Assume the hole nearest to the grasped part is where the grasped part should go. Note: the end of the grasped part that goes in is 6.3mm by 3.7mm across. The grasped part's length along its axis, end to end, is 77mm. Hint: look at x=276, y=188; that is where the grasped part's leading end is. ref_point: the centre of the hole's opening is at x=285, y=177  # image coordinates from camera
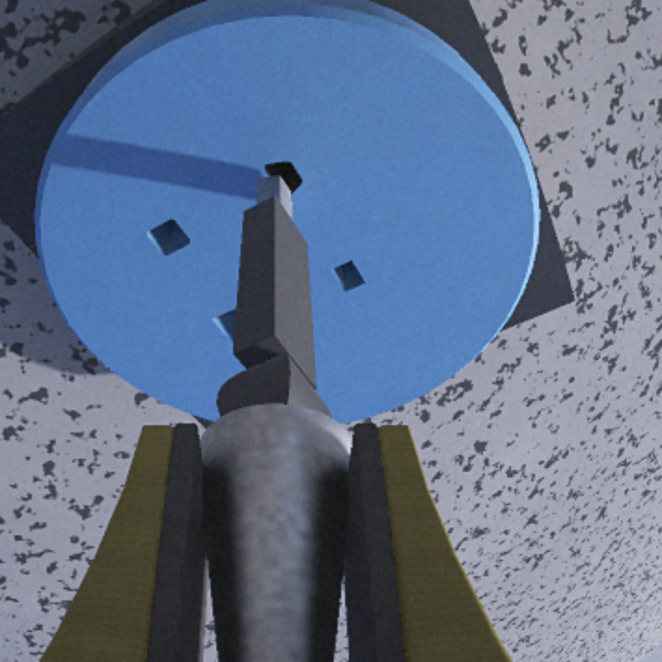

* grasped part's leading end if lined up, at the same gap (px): x=285, y=179

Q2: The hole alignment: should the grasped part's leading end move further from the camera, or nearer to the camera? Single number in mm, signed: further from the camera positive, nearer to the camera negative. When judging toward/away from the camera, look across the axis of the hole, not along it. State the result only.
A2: -1.7
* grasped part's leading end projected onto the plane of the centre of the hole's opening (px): x=276, y=186
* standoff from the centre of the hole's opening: 0.8 mm
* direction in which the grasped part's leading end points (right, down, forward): [0.00, -0.68, 0.73]
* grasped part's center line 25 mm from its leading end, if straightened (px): x=276, y=281

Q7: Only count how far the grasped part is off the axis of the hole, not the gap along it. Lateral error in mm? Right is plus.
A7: -1.5 mm
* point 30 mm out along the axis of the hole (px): x=288, y=290
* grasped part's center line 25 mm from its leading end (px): x=276, y=281
